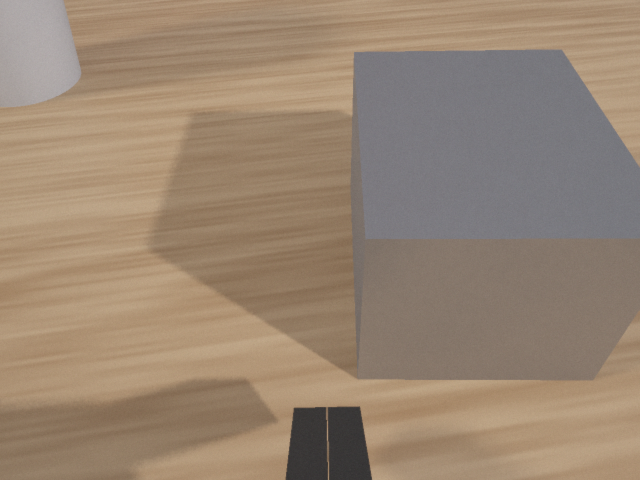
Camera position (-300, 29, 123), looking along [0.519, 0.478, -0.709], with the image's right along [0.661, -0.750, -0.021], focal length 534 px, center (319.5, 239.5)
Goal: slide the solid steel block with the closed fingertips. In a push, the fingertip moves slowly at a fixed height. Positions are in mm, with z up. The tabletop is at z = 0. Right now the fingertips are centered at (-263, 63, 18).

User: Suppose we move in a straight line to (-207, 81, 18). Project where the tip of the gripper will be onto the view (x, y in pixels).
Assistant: (409, 239)

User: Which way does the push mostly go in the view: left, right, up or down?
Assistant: up

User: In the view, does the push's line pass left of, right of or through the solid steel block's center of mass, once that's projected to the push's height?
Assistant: Left of it

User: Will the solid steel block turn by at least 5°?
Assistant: Yes
